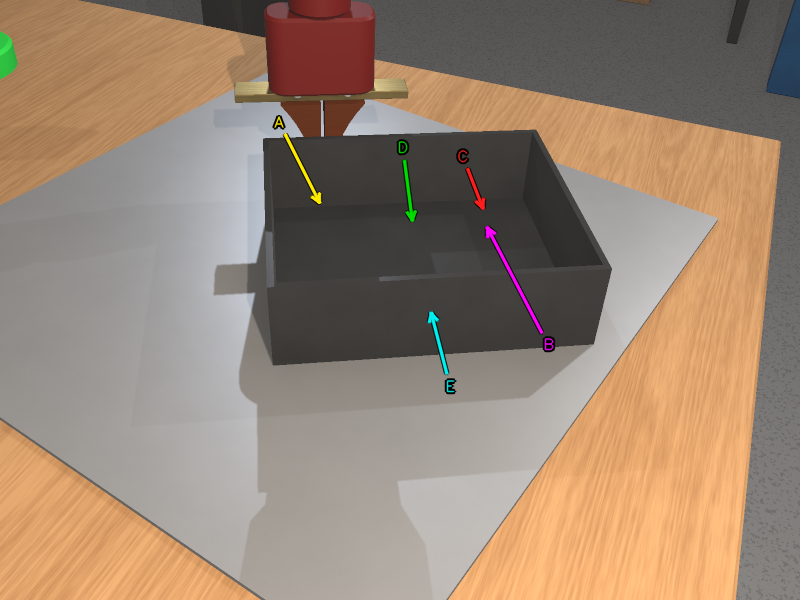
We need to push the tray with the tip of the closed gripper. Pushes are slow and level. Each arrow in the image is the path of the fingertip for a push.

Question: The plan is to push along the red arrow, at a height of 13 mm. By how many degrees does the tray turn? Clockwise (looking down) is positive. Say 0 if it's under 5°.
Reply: 9
